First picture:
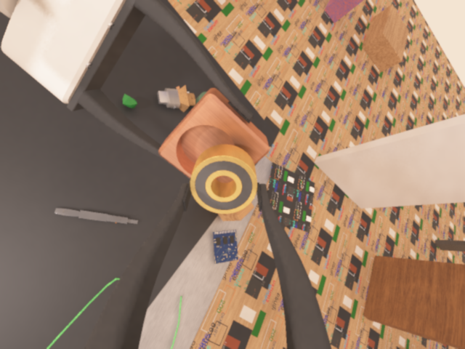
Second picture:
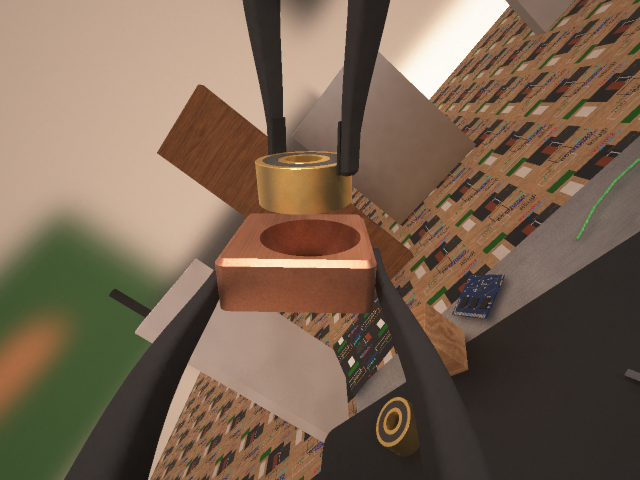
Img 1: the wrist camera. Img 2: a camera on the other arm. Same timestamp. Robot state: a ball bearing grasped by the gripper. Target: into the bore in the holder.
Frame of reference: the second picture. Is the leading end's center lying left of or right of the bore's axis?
Left
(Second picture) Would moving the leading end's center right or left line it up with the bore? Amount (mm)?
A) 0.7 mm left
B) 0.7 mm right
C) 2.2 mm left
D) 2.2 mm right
D
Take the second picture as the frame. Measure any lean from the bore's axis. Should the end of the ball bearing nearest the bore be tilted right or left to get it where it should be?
left
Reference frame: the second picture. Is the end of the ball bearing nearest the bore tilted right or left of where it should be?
right
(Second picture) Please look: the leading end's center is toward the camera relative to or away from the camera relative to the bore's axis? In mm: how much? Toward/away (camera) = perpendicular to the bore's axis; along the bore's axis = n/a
Away, 18.2 mm
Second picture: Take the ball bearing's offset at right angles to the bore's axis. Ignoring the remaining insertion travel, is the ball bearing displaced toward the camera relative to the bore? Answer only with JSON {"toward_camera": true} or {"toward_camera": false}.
{"toward_camera": false}
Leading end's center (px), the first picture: [224, 172]
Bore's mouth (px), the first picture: [206, 153]
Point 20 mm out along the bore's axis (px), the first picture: [203, 165]
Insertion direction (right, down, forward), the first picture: [0.02, -0.50, 0.86]
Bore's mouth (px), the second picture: [310, 235]
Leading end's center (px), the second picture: [305, 199]
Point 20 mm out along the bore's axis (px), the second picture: [310, 194]
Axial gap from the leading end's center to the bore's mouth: 12.5 mm
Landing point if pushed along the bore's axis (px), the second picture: [305, 222]
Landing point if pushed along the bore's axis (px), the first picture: [225, 165]
